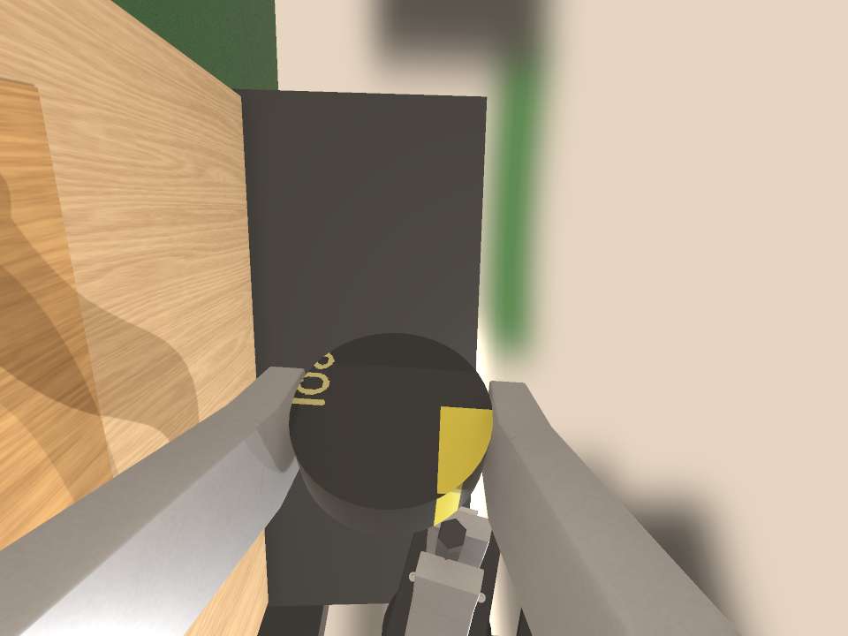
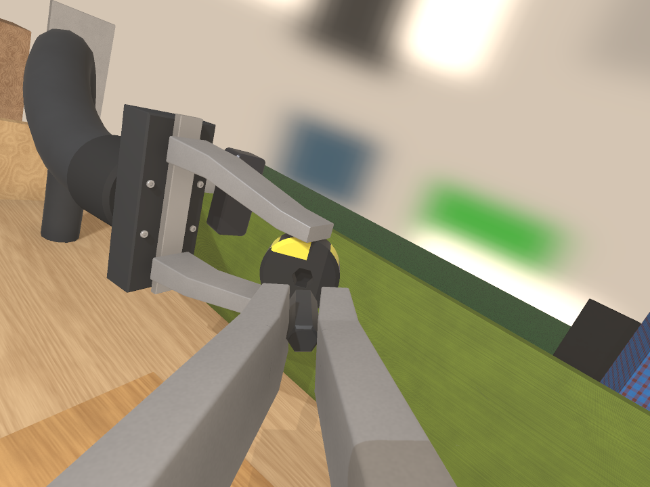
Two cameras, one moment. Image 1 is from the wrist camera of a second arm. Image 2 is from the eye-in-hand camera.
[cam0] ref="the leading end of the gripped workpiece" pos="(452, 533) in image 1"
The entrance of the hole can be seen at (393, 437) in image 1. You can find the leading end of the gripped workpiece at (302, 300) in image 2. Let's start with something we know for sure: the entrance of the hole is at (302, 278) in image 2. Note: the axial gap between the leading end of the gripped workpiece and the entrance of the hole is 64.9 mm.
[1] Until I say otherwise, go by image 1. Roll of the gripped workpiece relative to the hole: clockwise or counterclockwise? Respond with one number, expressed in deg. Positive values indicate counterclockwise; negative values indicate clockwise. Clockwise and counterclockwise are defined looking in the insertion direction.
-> 12
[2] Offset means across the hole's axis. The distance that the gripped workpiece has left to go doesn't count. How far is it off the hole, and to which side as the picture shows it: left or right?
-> 18.7 mm to the right
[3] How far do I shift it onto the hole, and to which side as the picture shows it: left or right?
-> 18.7 mm to the left
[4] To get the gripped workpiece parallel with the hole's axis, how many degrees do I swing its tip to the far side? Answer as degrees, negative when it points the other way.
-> 6
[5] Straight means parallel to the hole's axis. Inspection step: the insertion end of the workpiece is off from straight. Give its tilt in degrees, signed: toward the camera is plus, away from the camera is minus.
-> 6°
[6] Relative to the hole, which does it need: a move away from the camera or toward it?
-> toward
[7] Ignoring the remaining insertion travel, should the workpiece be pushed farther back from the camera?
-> No.
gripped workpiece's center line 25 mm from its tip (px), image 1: (448, 549)
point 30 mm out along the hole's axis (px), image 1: (395, 490)
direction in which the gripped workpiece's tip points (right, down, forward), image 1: [0.02, -0.60, -0.80]
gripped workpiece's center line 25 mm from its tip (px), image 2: (303, 337)
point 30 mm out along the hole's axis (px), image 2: (296, 302)
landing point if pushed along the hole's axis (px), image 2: (314, 247)
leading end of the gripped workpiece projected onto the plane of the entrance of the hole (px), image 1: (470, 437)
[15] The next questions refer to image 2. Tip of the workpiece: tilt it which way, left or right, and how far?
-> 6° to the right
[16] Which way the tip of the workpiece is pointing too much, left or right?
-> It points too much to the left.
